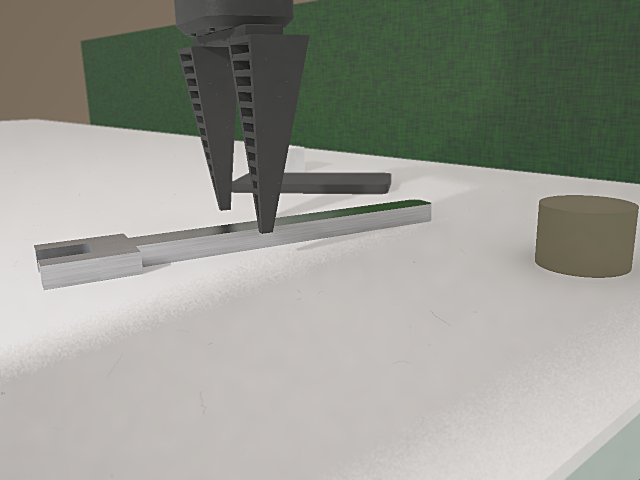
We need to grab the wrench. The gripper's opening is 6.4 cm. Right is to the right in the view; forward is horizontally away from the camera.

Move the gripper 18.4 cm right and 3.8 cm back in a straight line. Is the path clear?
No.
